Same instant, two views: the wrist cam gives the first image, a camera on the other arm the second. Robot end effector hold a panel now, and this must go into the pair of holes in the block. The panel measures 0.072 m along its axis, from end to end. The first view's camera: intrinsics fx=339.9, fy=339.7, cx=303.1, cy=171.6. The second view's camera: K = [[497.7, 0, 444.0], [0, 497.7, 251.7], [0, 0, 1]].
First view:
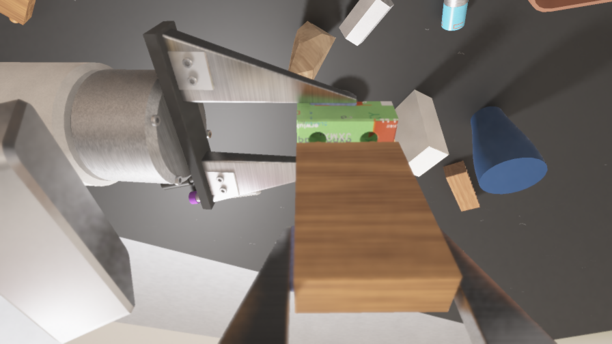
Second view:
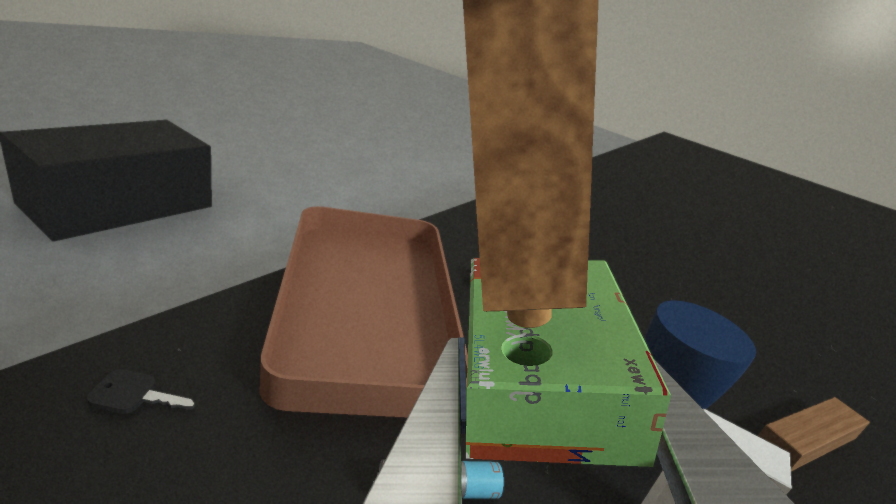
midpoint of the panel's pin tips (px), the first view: [344, 147]
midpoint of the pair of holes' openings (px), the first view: [343, 139]
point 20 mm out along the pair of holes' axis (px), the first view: [348, 168]
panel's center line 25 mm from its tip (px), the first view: [351, 183]
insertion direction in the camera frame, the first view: [0.00, -0.64, 0.77]
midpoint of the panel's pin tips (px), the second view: [523, 283]
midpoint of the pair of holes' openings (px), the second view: [521, 312]
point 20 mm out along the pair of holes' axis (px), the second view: [528, 213]
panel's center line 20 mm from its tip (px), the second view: [521, 177]
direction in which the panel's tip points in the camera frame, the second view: [0.09, 0.90, 0.43]
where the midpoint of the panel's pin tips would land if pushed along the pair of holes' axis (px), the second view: [521, 312]
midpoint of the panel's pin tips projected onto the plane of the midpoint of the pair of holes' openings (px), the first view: [343, 139]

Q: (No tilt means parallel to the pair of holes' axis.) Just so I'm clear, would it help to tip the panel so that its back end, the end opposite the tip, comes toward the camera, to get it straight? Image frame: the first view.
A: No

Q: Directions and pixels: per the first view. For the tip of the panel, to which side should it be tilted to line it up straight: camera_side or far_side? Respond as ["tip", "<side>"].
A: ["tip", "camera_side"]
